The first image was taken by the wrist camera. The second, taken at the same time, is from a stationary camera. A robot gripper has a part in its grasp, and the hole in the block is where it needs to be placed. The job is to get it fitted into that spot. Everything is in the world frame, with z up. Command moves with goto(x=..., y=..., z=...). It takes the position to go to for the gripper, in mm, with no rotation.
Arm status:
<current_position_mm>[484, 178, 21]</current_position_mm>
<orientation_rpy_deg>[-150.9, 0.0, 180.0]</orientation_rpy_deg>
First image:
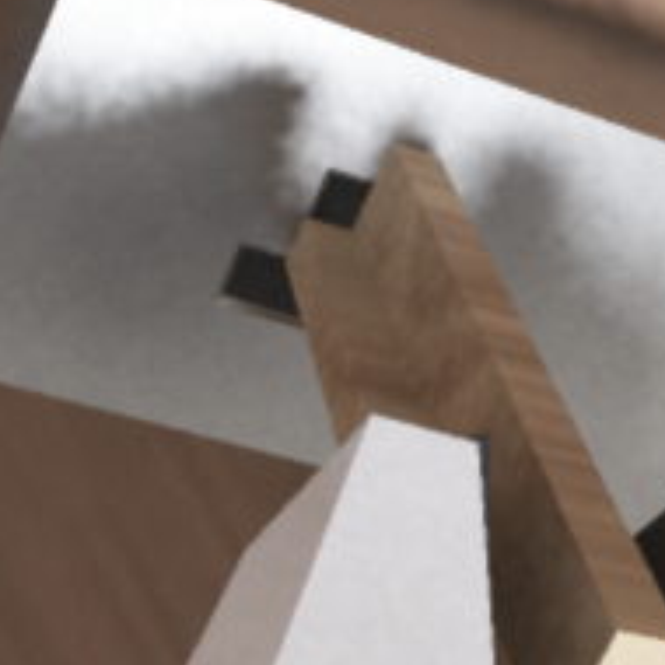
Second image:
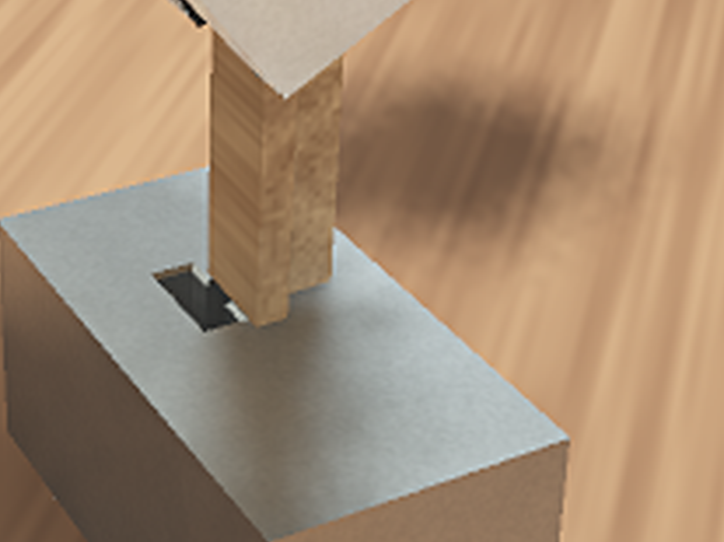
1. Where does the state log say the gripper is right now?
[484, 178, 21]

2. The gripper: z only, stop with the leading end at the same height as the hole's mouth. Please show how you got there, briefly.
Now at [484, 178, 21]
Move by [0, 0, -1]
x: 484 + 0 = 484
y: 178 + 0 = 178
z: 21 - 1 = 20
=> goto(x=484, y=178, z=20)

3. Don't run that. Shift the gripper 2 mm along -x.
goto(x=482, y=178, z=21)
